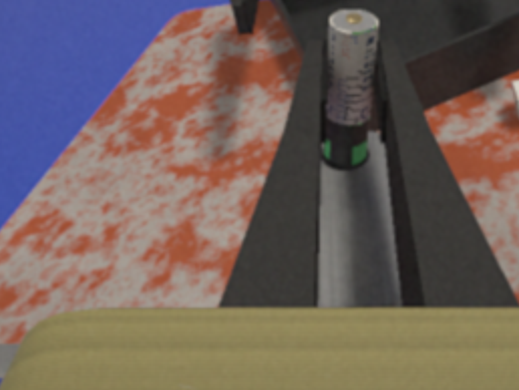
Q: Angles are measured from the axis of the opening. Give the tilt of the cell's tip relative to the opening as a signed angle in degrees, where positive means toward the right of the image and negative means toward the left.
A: -5°
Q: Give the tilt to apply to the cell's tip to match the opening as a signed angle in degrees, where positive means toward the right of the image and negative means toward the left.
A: +5°
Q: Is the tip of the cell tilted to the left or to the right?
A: The tip is tilted to the left.
